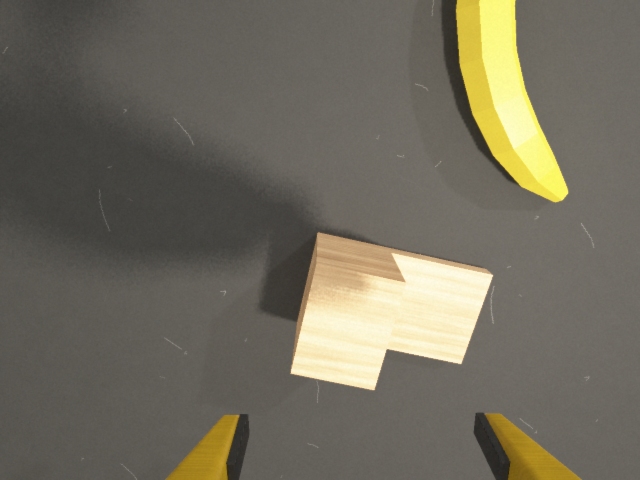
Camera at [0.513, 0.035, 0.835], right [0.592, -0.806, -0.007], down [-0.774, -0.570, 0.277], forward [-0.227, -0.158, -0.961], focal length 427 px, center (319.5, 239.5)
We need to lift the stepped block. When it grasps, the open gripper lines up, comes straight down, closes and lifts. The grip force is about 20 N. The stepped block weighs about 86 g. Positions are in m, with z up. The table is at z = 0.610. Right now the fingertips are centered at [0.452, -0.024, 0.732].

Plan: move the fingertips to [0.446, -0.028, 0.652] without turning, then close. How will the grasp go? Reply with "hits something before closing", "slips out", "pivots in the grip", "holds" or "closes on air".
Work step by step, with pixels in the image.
Open fingertips: [277, 318] and [413, 317]
Their height above the table: 0.042 m
Way in: clear.
The fingers overlap it by 0.010 m from their tips.
Width at the pads: 0.042 m
Once gripped, the pads press on it about 15° from head-on.
Weight: about 86 g
Center of mass: [362, 305], 0.011 m horizontally from the middle of where it's gripped
The pads can hold that.
Answer: holds

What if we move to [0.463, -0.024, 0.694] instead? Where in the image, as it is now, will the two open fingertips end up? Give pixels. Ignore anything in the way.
[284, 330] and [460, 328]
